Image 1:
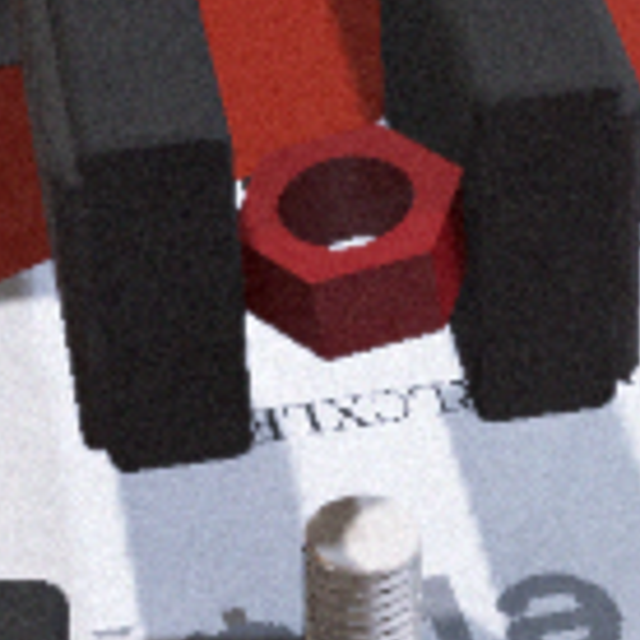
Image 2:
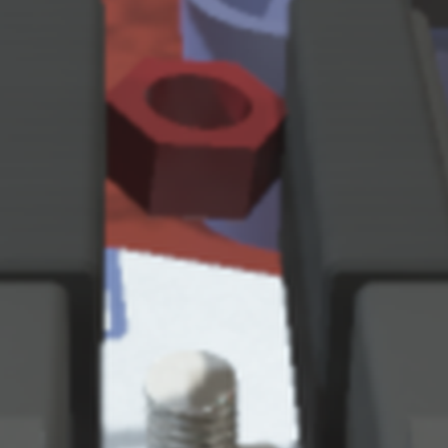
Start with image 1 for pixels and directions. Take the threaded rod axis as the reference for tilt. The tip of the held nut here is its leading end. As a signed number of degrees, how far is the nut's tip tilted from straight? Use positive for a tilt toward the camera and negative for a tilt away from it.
-5°
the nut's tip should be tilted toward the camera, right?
yes
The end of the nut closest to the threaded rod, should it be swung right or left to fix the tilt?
It should be swung left.
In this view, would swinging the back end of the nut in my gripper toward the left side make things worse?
Yes
